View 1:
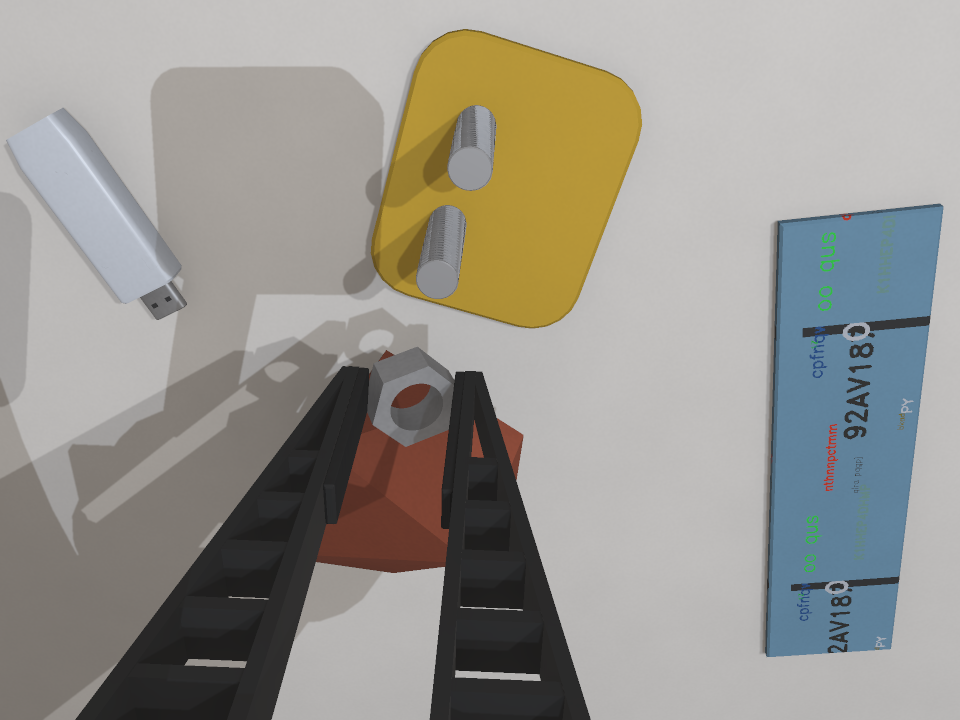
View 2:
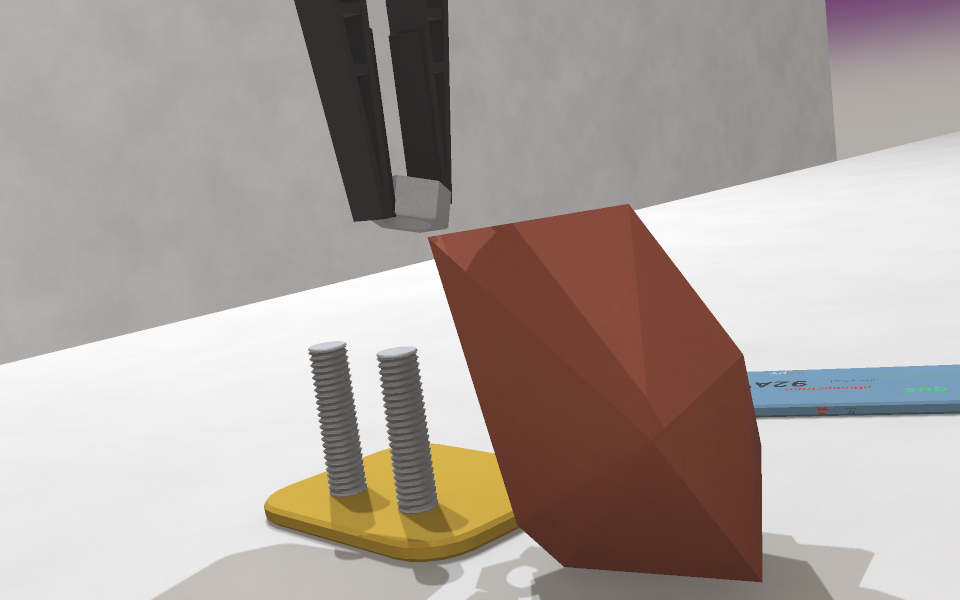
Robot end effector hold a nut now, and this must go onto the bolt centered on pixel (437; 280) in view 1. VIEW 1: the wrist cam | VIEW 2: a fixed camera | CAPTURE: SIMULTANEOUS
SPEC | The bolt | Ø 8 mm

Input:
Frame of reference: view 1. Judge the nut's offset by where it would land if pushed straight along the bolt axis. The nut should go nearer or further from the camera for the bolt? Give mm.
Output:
Nearer, 8.9 mm.
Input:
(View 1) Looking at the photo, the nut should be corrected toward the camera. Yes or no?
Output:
Yes
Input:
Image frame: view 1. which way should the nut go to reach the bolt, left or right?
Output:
right
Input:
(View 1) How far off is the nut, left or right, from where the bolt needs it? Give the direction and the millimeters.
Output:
1.7 mm left
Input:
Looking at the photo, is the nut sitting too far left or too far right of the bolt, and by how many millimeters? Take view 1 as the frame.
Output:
Too far left, 1.7 mm
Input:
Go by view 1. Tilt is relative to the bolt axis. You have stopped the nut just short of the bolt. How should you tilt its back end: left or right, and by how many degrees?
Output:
Left, 21°
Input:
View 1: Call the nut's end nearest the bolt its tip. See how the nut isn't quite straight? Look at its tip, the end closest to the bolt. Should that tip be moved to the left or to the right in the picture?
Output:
Right
